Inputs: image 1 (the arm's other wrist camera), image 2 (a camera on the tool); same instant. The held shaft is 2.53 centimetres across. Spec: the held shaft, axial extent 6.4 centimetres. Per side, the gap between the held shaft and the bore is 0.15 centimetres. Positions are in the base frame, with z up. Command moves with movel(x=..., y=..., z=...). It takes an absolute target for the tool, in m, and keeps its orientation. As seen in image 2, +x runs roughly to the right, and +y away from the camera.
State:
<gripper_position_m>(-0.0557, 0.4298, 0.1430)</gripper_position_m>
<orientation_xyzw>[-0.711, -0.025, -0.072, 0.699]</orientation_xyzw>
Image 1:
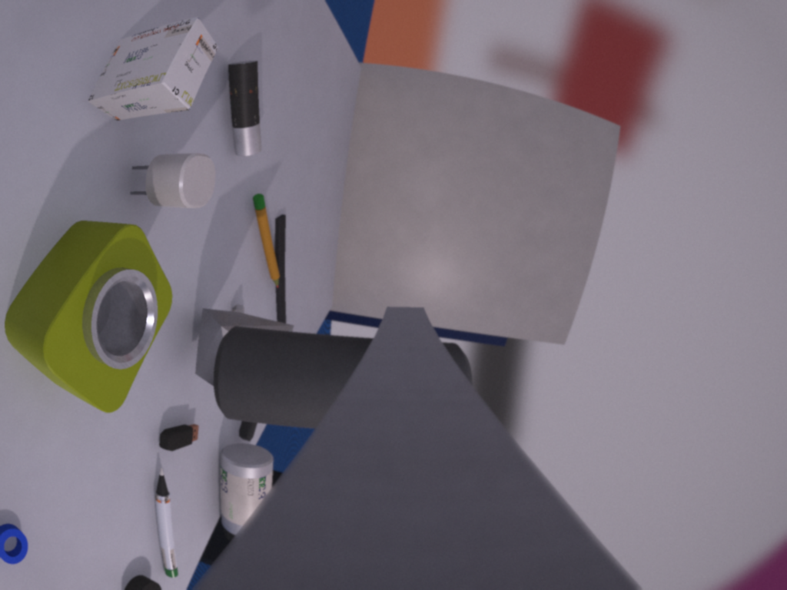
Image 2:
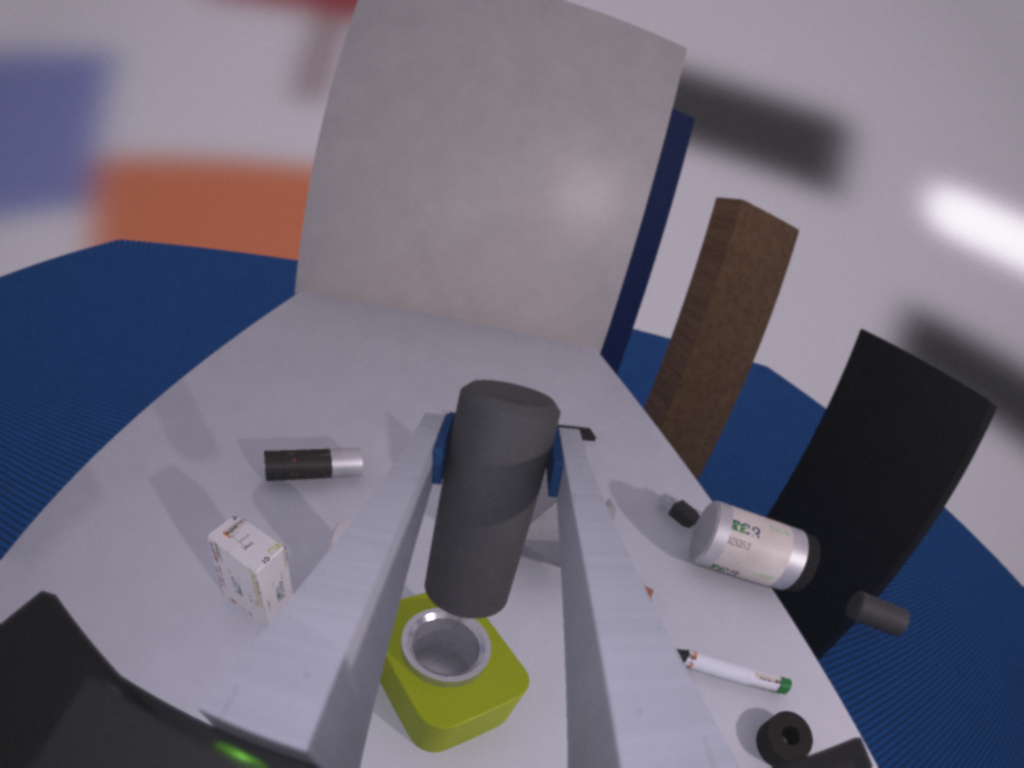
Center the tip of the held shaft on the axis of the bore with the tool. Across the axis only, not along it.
movel(x=-0.0548, y=0.4439, z=0.1430)
